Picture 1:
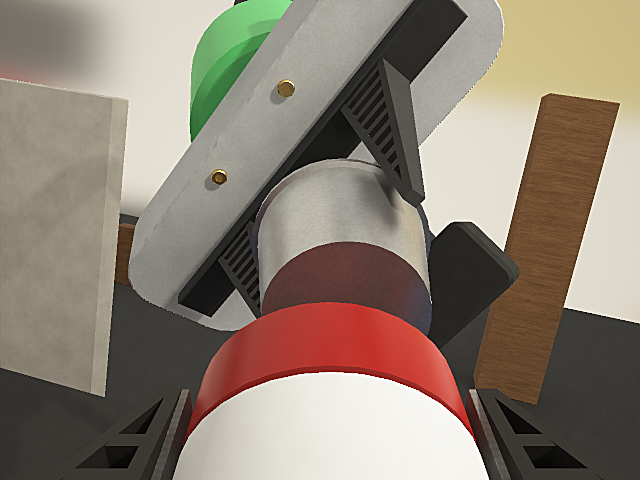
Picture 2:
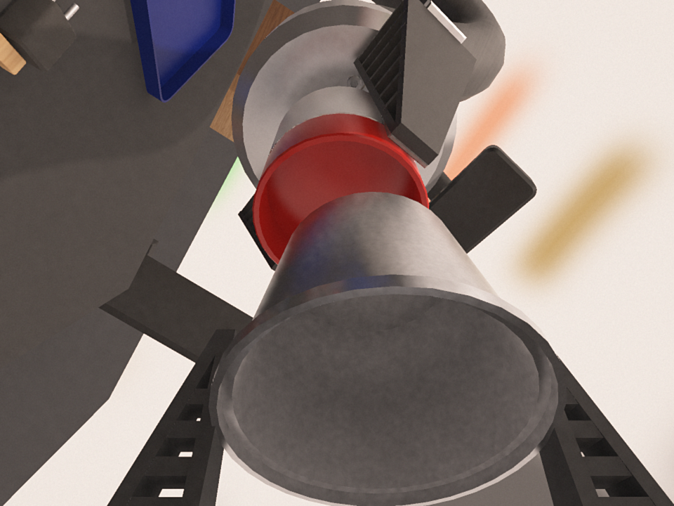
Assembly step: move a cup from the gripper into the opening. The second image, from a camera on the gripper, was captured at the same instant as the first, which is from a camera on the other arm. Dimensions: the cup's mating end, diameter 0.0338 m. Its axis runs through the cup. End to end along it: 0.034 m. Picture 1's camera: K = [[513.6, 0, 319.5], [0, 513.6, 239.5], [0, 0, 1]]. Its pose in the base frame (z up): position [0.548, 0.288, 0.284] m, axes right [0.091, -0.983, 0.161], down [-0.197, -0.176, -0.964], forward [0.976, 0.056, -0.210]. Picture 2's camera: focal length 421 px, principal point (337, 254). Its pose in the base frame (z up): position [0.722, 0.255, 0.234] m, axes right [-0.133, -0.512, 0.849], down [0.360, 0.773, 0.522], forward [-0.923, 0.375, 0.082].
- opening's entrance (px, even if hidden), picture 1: (328, 408)
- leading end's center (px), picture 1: (346, 318)
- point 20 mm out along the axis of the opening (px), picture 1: (326, 336)
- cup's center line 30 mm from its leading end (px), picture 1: (341, 251)
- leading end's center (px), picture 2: (369, 269)
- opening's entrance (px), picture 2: (340, 220)
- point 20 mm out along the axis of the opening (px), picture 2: (341, 270)
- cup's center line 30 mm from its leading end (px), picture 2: (382, 396)
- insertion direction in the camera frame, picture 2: [0.00, -0.56, 0.83]
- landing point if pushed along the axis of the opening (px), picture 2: (363, 218)
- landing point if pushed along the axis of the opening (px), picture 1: (352, 390)

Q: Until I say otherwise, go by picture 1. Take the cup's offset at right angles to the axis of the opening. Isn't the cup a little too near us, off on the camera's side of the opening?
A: Yes

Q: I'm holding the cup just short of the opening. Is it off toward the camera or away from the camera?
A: It's off toward the camera.

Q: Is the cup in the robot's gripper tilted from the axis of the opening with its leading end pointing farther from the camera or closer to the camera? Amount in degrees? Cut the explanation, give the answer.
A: closer, 0.5°

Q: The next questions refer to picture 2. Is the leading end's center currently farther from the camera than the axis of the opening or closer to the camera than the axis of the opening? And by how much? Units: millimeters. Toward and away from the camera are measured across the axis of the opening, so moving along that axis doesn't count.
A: 0 mm

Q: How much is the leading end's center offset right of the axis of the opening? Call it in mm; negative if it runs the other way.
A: +6
